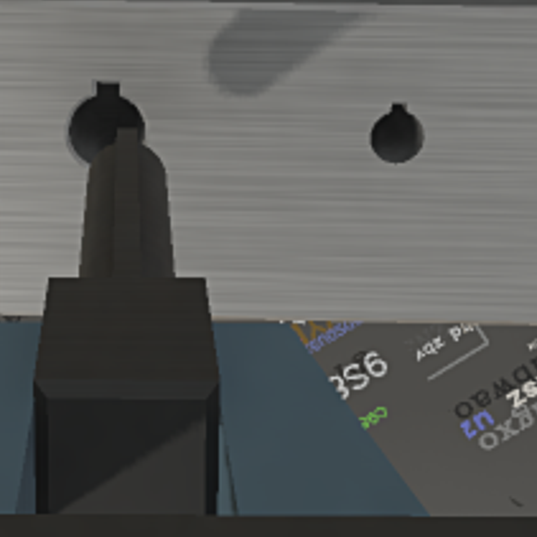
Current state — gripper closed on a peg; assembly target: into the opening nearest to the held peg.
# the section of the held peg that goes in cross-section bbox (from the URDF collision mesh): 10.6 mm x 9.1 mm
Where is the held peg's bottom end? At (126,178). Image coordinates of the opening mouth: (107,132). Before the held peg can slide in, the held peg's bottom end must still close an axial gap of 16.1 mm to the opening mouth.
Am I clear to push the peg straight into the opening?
Not yet. Shift the peg 2.5 mm left and 1.7 mm up in the image. Then push it straight in.

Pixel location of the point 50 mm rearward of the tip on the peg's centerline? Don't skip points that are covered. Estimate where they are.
(126,324)

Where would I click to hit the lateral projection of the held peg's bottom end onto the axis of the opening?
(105,164)

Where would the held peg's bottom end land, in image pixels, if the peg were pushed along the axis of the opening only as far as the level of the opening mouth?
(127,145)
